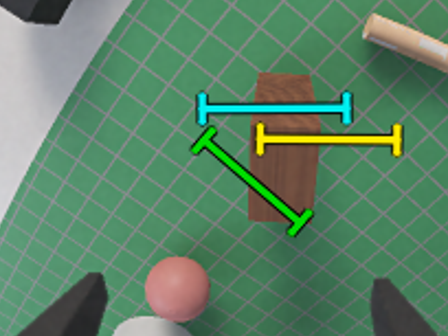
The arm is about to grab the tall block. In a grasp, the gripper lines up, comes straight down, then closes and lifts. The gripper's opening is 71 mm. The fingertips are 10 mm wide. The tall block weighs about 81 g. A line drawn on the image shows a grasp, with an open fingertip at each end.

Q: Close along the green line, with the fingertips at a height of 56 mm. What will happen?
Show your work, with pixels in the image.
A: Open fingertips: (203, 140) and (300, 222)
Way in: clear.
The fingers overlap it by 33 mm from their tips.
They meet a corner or a slope.
That's too steep for friction to hold.
Answer: It slips out of the fingers as they lift.
